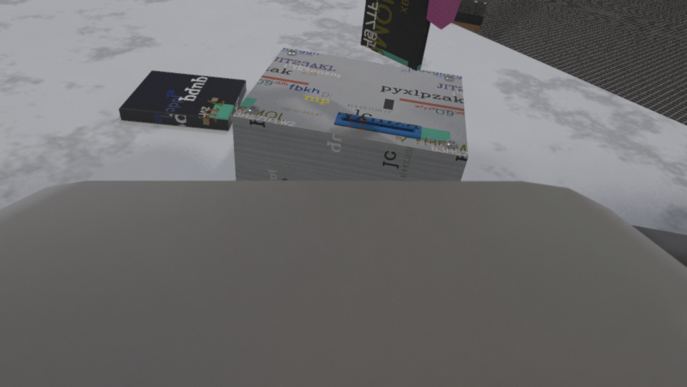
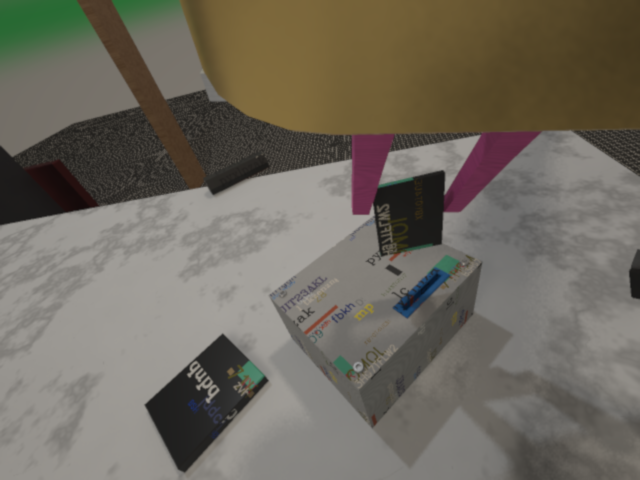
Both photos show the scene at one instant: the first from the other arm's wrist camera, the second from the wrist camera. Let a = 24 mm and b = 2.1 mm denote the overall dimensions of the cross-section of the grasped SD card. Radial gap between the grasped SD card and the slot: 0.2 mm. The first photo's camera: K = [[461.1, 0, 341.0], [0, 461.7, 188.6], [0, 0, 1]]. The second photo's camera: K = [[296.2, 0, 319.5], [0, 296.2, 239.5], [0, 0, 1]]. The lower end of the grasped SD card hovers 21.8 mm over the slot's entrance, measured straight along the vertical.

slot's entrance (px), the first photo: [378, 123]
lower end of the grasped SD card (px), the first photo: [389, 56]
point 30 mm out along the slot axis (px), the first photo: [392, 37]
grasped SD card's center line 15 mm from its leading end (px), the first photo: [397, 9]
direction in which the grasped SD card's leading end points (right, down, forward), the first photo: [-0.09, 0.78, 0.62]
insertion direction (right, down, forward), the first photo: [-0.09, 0.78, 0.62]
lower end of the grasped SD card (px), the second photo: [410, 249]
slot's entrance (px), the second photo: [422, 290]
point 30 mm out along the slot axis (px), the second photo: [421, 238]
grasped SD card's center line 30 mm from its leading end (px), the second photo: [407, 184]
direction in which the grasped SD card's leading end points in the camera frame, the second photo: [0.23, 0.74, 0.64]
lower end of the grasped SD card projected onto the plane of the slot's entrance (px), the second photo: [411, 284]
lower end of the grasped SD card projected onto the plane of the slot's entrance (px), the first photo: [379, 116]
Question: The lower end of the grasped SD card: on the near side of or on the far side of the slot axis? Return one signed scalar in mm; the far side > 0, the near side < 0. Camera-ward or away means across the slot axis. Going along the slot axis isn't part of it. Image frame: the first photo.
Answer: +5
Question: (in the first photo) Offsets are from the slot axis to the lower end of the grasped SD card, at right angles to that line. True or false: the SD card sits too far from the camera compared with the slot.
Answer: True
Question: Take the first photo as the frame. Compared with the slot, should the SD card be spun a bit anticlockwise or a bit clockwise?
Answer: anticlockwise
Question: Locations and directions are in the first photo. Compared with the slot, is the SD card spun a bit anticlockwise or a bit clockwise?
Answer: clockwise
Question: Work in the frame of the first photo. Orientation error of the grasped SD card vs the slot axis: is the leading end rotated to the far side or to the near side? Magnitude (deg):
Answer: 0°
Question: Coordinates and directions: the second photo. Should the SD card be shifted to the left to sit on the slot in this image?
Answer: No
